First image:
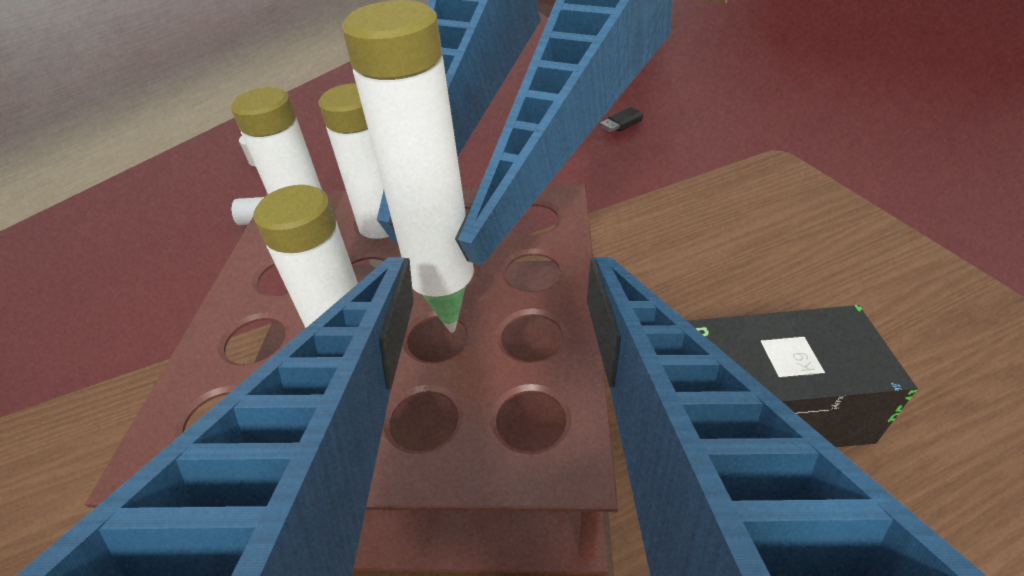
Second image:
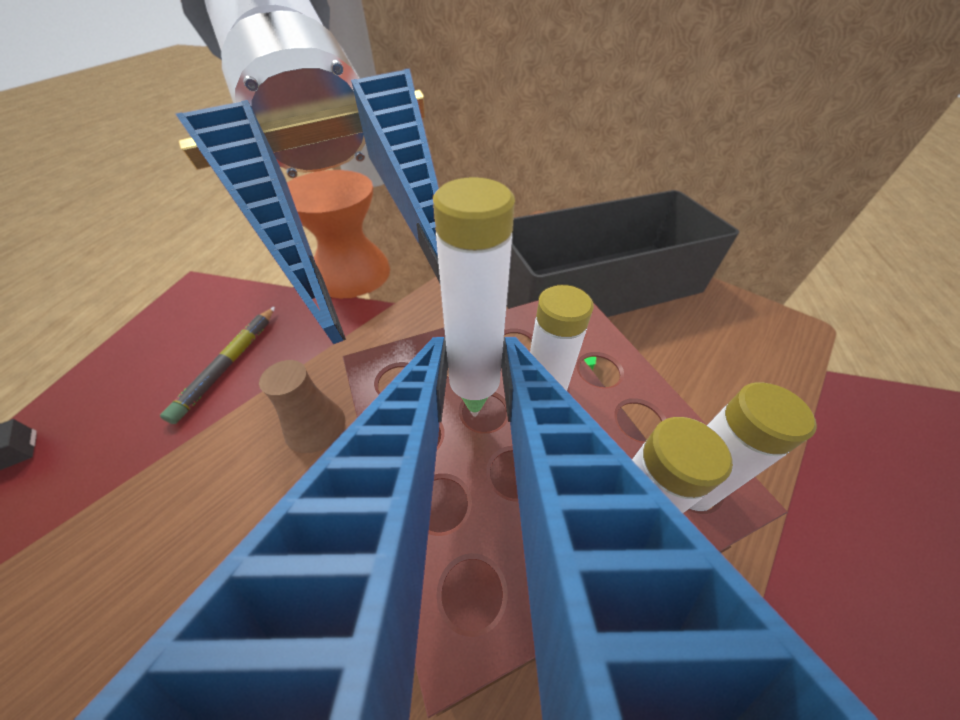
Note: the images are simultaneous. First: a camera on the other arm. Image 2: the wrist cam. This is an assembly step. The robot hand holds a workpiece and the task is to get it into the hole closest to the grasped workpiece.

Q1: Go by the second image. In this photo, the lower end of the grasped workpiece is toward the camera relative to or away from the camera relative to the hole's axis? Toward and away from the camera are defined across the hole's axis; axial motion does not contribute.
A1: Toward
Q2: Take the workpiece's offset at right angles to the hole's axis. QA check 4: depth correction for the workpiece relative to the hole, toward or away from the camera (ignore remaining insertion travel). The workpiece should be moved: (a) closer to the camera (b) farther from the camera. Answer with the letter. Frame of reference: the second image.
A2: b
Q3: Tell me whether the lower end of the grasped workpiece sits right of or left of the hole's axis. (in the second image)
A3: Left
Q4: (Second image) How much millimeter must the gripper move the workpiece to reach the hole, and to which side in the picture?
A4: 4.0 mm to the right
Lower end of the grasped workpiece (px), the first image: (452, 330)
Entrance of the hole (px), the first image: (437, 335)
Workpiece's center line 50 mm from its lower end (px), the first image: (424, 195)
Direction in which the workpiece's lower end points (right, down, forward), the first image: [0.06, 0.71, 0.70]
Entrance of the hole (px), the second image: (484, 410)
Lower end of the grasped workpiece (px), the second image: (474, 414)
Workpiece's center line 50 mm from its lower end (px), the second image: (474, 328)
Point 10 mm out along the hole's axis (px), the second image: (484, 397)
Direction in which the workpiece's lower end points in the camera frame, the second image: [-0.01, 0.65, 0.76]
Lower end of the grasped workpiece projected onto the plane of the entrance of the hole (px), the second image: (474, 416)
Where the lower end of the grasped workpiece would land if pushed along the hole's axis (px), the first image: (452, 333)
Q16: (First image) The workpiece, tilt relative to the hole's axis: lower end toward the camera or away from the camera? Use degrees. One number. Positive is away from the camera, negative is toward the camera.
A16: 0
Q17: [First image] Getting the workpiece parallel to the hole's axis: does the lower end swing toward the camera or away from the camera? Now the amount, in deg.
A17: 0°
